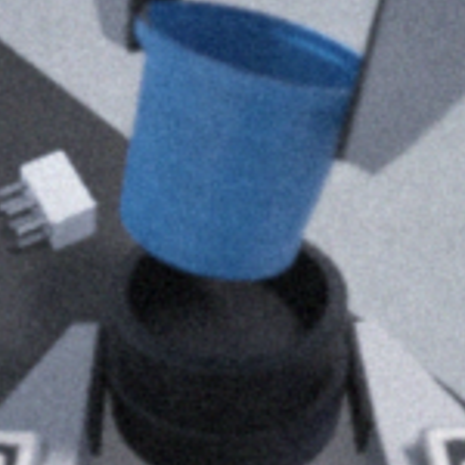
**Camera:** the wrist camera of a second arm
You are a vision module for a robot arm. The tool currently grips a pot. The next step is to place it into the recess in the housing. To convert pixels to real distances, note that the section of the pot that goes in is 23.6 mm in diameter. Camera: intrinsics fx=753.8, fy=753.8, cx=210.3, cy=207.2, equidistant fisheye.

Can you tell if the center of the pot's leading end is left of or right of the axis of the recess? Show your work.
Leading end at (209, 224), recess at (228, 286)
Gap along the axis ≈ 13.9 mm
Pushed straight in, it lands at (209, 305)
Its miss has a component of 18.7 px left
Scale that way ≈ 6.98 px/mm
Offset = 18.7 / 6.98 = 2.7 mm
Final answer: Left
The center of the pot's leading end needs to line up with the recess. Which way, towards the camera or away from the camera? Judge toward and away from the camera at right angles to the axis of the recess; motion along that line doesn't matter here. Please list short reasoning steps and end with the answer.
Leading end at (209, 224), recess at (228, 286)
Gap along the axis ≈ 13.9 mm
Pushed straight in, it lands at (209, 305)
Its miss has a component of 19.9 px towards the camera
Scale that way ≈ 4.47 px/mm
Offset = 19.9 / 4.47 = 4.5 mm
Final answer: Away
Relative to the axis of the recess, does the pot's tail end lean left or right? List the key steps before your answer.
Leading end at (209, 224)
20 mm back along its center line: (250, 83)
If it were straight, that would be at (208, 83)
The difference has a component of 42.0 px right
At about 8.51 px/mm, that's 42.0 / 8.51 = 4.9 mm
Its tail end leans asin(4.9 / 20) = 14° that way, so its leading end points left
Final answer: Right
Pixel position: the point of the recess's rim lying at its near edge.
(228, 358)
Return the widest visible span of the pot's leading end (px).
181
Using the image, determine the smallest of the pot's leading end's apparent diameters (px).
89
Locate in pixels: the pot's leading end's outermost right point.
(295, 244)
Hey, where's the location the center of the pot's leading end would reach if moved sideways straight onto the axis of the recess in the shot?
(229, 206)
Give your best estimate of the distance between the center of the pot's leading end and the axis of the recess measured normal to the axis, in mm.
5.2
